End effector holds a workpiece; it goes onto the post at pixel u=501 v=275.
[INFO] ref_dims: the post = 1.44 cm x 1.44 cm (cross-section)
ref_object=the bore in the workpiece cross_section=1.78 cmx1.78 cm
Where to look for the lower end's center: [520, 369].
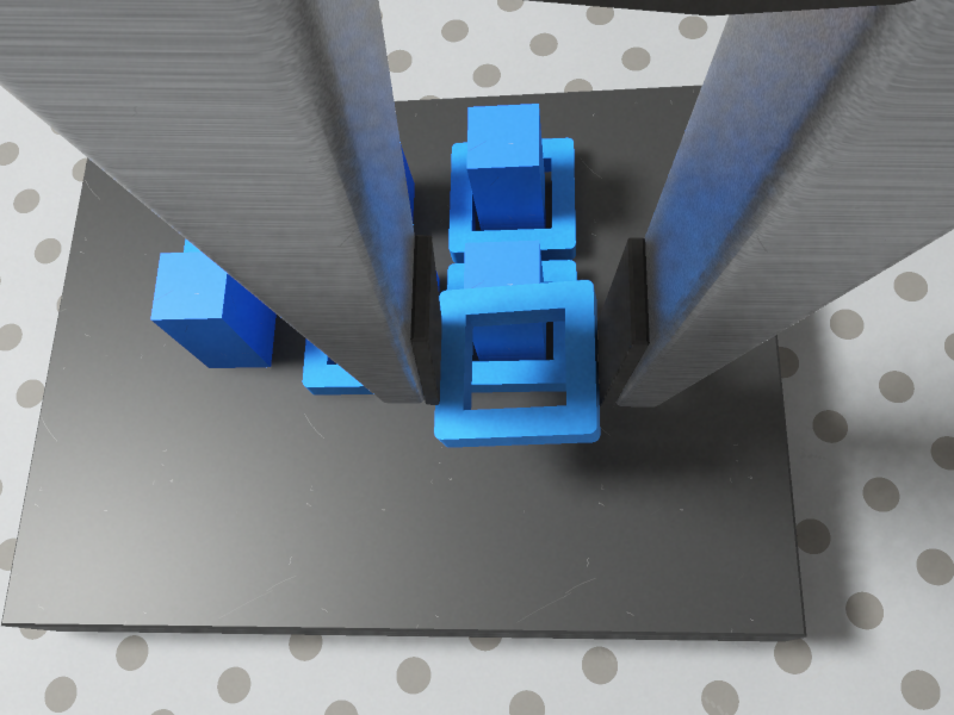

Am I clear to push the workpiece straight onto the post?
No. Tilt the workpiece's top 6° to the right, pivoting on its lower end. Shift the workpiece 20 mm away from the viewer. Then guide it straight on.
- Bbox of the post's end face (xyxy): [463, 240, 539, 311]
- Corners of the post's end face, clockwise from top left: [464, 242], [539, 240], [539, 309], [463, 311]
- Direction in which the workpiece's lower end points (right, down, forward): [0.22, 0.33, 0.92]
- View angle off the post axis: 25°
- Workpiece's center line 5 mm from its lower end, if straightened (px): [518, 360]
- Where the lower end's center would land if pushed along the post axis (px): [521, 372]
